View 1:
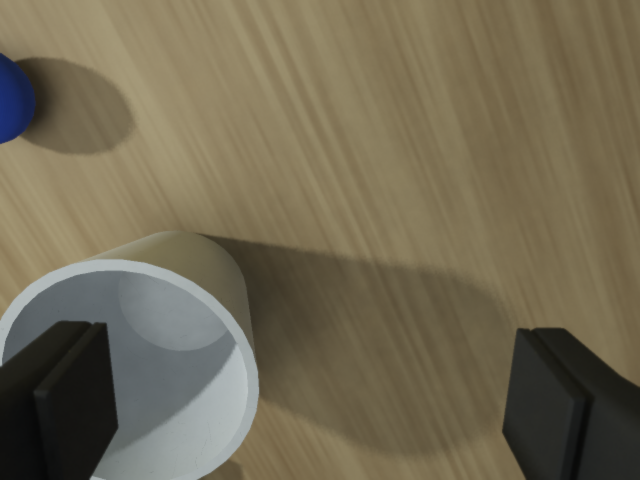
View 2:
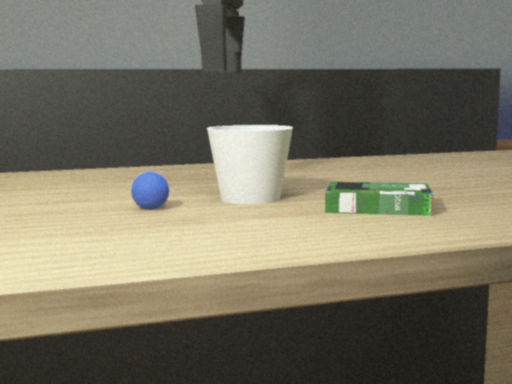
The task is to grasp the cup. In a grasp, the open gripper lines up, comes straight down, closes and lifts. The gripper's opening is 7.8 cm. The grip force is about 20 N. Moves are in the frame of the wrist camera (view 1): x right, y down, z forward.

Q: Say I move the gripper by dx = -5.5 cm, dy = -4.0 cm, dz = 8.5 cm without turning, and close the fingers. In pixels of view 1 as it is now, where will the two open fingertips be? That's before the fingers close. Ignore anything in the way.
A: [50, 201] and [270, 205]

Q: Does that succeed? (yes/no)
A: no

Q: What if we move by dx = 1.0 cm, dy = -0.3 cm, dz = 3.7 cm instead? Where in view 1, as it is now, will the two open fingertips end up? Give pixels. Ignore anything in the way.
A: [205, 329] and [498, 333]

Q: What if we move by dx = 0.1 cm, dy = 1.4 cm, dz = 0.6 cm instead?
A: [128, 437] and [502, 441]

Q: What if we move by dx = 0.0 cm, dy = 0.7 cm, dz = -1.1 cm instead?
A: [89, 429] and [530, 434]

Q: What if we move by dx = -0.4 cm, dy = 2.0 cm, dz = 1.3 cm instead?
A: [119, 451] and [470, 455]

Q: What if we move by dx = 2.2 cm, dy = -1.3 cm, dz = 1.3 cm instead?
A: [234, 303] and [585, 308]

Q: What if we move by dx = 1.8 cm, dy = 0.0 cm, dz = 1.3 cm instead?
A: [216, 361] and [566, 365]
